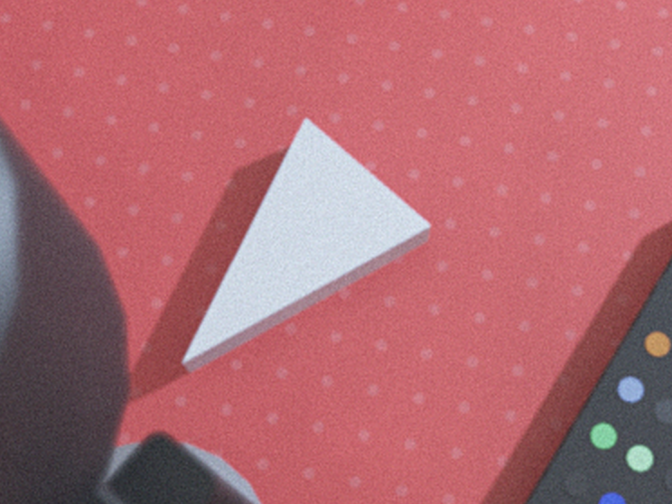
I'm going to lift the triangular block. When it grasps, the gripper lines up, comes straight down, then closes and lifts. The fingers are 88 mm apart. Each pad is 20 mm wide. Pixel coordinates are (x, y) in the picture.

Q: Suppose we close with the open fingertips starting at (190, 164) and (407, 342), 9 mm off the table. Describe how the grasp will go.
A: It's held firmly, and lifts cleanly.
